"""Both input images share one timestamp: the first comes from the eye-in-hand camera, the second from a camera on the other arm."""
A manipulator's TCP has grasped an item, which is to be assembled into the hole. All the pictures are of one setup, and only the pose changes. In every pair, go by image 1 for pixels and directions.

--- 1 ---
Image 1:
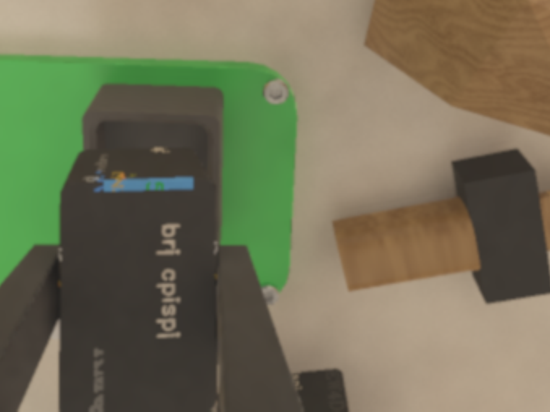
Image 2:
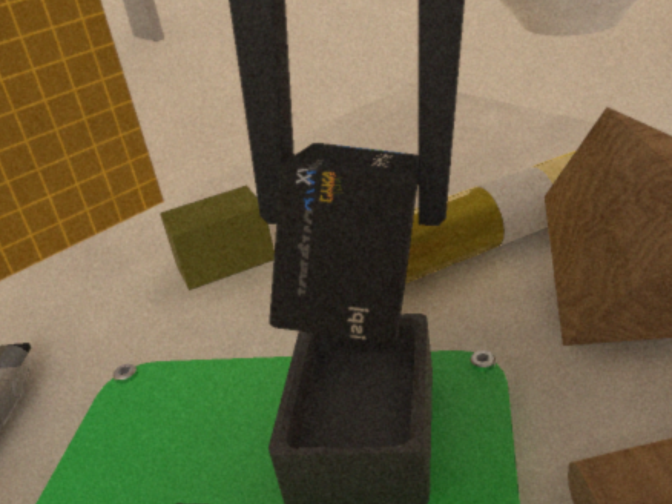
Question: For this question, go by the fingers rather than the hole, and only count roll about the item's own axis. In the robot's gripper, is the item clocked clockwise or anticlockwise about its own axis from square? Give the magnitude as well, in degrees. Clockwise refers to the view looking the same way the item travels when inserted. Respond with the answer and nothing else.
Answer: Anticlockwise, 1°

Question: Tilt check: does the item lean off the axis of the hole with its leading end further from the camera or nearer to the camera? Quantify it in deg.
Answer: Further, 21°

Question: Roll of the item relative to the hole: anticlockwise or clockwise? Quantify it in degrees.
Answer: 0°

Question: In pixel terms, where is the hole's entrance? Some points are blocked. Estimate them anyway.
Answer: (151, 198)

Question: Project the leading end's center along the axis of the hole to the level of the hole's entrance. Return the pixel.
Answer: (151, 190)

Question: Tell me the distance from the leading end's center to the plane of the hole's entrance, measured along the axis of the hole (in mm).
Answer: 17.8 mm

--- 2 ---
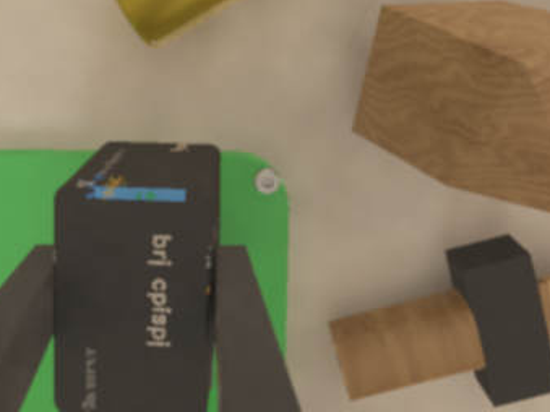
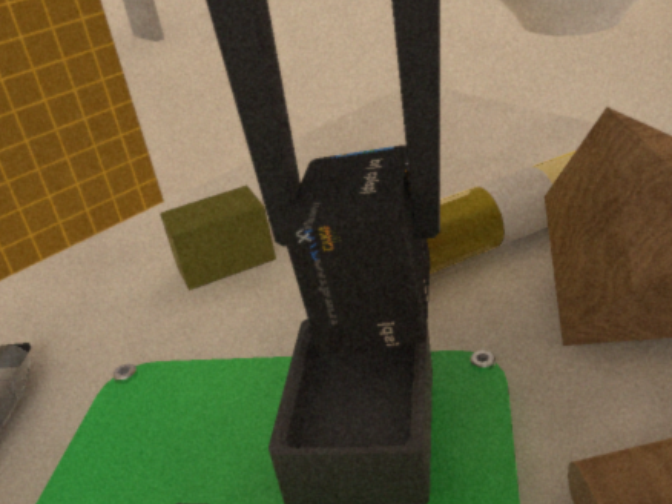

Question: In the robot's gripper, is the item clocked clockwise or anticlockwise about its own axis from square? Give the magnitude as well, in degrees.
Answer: 0°

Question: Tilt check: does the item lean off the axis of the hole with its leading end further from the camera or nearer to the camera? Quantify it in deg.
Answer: Further, 2°

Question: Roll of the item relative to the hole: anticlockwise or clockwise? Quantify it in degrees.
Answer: 0°

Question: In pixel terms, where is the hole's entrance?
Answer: (141, 300)

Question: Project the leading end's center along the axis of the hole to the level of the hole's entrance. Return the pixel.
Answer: (162, 217)

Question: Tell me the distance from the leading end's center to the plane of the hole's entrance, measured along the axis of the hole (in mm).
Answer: 6.4 mm
